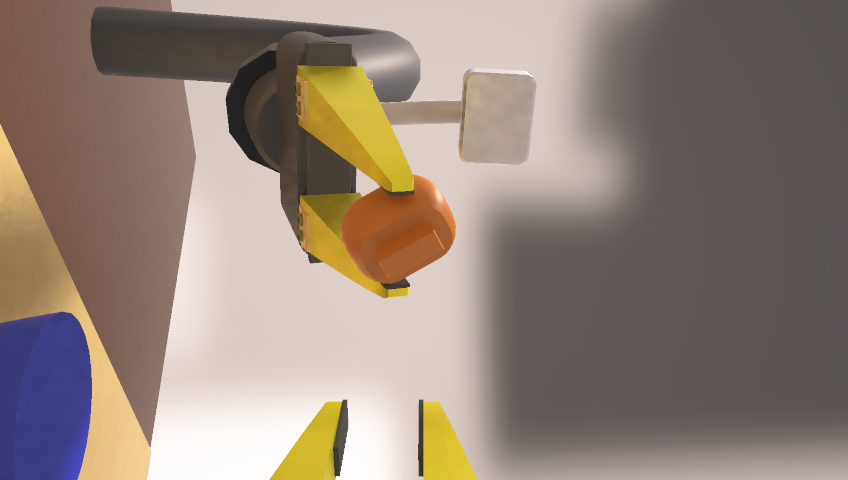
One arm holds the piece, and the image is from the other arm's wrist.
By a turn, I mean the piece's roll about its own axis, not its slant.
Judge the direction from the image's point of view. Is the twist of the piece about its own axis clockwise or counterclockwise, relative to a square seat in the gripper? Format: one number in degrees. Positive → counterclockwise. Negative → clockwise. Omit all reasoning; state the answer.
+30

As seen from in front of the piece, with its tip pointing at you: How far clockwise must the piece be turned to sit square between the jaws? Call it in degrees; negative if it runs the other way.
+30
